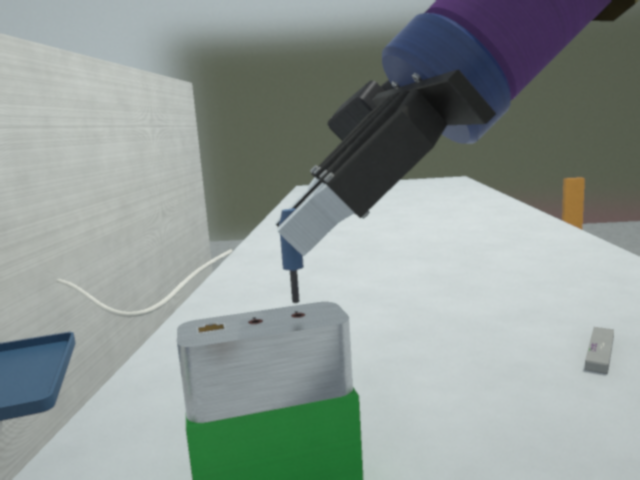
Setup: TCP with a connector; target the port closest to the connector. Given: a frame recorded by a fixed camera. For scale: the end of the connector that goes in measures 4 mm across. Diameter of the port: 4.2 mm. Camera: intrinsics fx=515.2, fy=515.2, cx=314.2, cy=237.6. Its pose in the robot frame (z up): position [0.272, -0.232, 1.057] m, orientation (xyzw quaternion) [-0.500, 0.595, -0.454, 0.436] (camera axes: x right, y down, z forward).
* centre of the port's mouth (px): [298, 315]
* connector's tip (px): [295, 302]
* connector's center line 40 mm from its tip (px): [289, 223]
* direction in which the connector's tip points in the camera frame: [0.07, 0.98, 0.19]
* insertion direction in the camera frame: [0.06, 0.98, 0.21]
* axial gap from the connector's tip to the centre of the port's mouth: 6.6 mm
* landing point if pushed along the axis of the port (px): [296, 315]
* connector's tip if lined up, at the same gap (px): [297, 302]
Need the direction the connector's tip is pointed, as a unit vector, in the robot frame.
[-0.02, 0.00, -1.00]
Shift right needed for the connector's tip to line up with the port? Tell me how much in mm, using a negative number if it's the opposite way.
0.7
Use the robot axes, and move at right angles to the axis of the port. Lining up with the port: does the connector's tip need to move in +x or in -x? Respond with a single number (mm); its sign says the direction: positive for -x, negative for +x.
0.5
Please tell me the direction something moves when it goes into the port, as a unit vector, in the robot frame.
[0.00, 0.00, -1.00]
